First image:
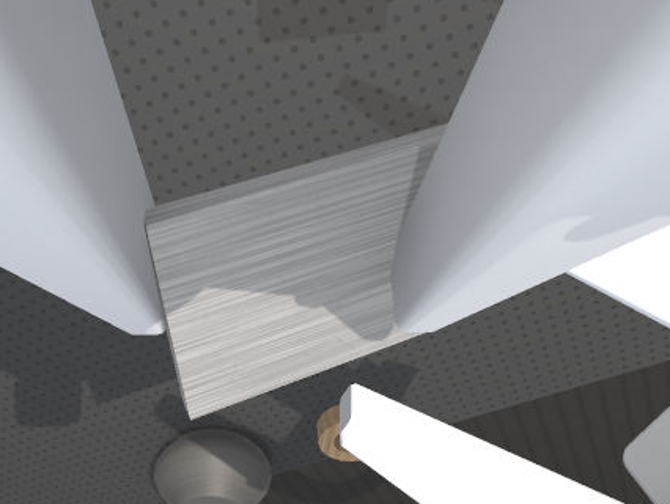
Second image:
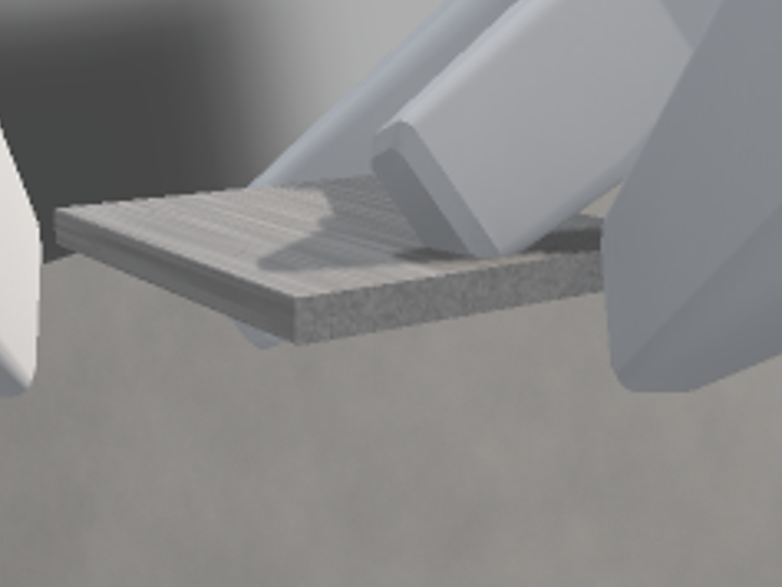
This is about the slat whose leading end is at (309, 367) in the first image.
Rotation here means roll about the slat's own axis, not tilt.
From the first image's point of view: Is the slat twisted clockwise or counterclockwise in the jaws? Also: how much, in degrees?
22 degrees counterclockwise
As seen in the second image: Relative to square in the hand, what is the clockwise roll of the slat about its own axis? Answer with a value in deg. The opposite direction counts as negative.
22
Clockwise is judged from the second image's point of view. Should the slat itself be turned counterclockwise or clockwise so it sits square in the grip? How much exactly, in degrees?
22 degrees counterclockwise
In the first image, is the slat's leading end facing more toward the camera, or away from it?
away
